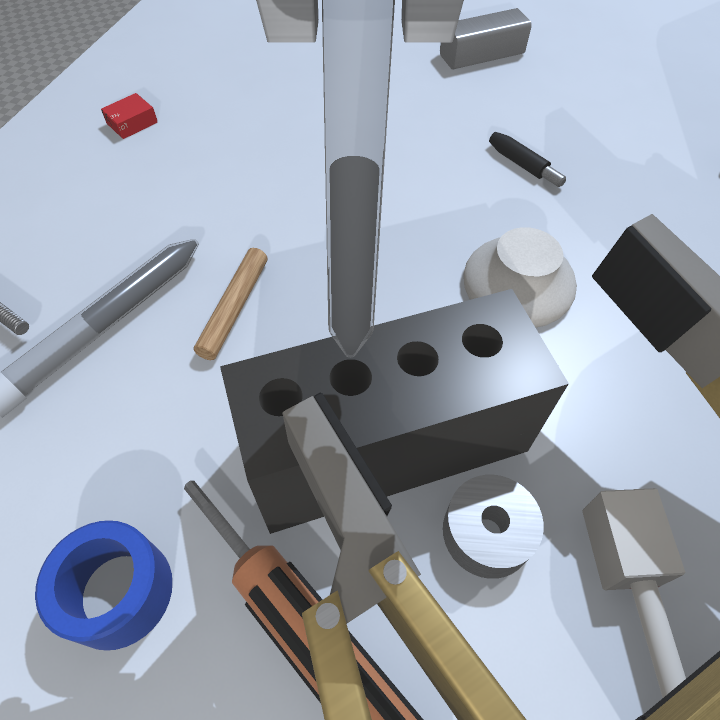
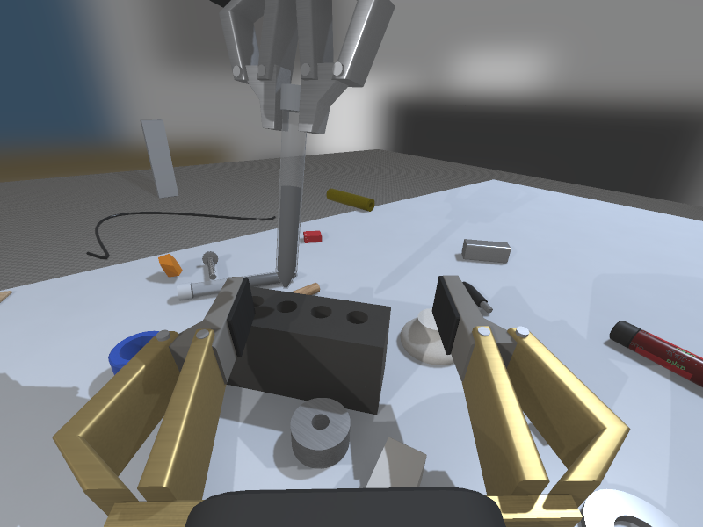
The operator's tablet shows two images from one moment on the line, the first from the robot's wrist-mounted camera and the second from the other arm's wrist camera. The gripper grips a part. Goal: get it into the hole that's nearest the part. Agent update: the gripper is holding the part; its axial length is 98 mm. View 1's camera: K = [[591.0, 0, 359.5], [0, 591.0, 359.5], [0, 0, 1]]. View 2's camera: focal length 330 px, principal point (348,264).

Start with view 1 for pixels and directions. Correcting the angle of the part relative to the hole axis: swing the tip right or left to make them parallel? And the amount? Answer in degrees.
1° right
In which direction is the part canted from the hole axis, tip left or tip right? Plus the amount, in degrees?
1° left
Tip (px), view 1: (350,353)
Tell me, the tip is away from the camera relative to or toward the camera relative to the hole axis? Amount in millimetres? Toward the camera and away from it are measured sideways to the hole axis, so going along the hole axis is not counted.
0.0 mm
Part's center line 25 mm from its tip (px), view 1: (352,282)
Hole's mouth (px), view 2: (286,306)
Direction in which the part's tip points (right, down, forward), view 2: [-0.12, 0.93, 0.35]
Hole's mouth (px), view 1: (350,377)
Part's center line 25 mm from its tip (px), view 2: (287,244)
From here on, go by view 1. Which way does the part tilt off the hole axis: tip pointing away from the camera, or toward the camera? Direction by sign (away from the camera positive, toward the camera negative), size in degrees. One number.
-8
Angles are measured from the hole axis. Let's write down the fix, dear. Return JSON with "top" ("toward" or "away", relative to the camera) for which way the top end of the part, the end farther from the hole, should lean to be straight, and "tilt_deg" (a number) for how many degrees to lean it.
{"top": "toward", "tilt_deg": 8}
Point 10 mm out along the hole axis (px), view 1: (350,357)
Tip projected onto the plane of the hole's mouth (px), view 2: (286,306)
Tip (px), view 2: (285,288)
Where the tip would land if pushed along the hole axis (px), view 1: (350,377)
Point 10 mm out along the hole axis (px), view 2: (285,291)
